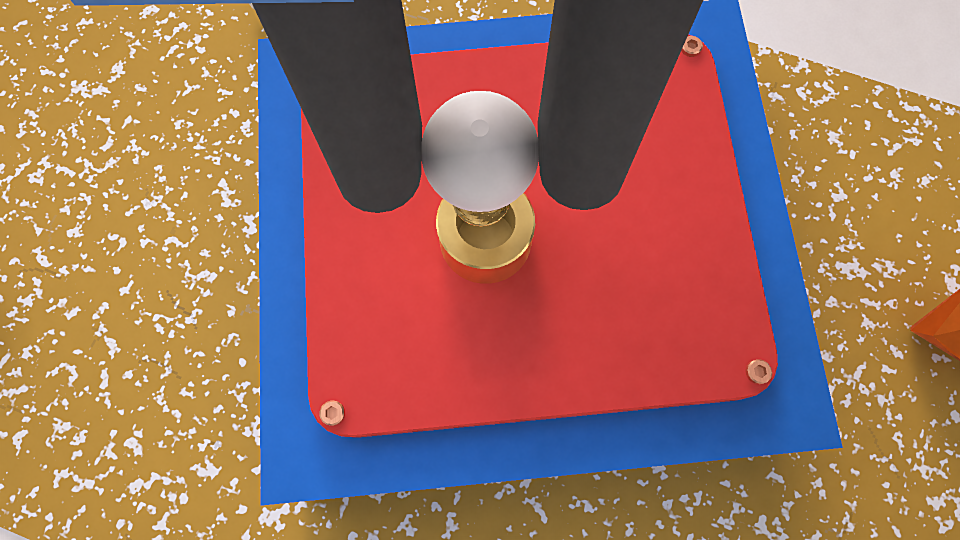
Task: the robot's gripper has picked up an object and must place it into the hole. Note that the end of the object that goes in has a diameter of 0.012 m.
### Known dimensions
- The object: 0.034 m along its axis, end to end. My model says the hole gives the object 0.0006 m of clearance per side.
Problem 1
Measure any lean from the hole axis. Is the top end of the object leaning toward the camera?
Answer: Yes

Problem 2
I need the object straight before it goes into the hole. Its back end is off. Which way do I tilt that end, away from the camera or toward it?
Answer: Away from the camera.
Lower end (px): (481, 198)
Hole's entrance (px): (485, 220)
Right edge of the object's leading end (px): (510, 198)
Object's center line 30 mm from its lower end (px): (479, 139)
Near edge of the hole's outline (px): (485, 249)
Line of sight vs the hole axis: 20°
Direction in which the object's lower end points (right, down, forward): [0.01, 0.20, 0.98]

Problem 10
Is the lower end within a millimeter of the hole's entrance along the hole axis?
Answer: No
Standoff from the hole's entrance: 13.9 mm
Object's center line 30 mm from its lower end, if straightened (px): (480, 126)
